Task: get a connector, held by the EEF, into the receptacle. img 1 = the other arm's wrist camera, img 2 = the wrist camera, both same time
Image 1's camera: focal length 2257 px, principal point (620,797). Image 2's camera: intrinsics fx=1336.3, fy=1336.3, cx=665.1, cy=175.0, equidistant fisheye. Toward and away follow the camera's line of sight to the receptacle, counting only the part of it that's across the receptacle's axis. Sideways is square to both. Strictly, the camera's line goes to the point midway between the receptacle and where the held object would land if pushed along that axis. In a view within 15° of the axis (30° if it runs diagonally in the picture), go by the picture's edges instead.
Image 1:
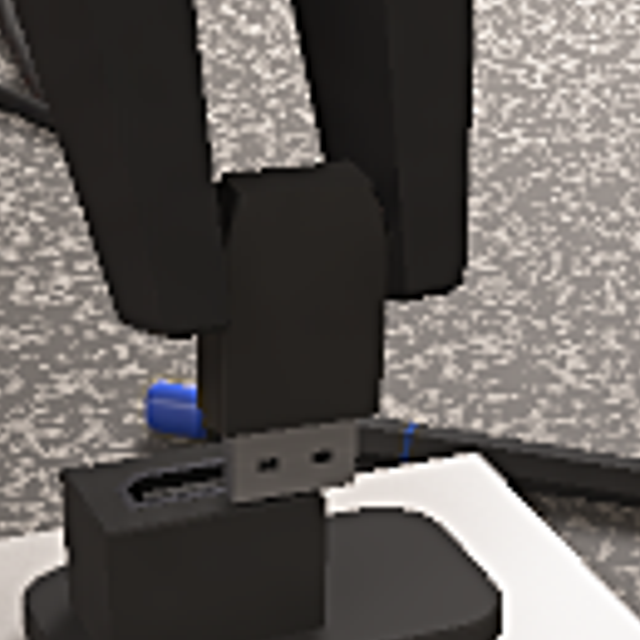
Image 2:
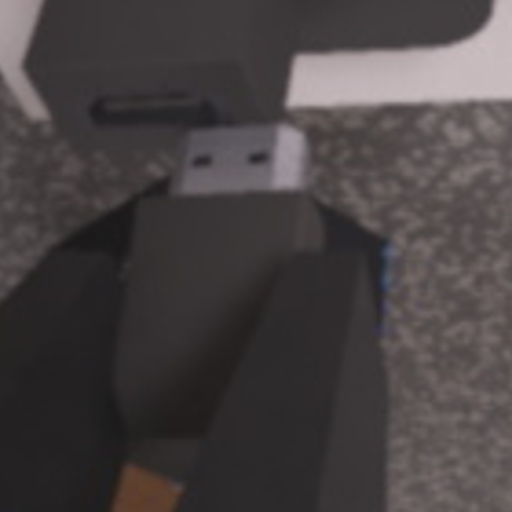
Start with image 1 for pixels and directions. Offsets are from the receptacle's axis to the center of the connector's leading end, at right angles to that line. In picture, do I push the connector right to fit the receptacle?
No
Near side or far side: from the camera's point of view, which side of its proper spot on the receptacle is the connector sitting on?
Near side
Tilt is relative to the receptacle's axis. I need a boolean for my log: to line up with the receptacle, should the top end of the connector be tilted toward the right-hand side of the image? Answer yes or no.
no
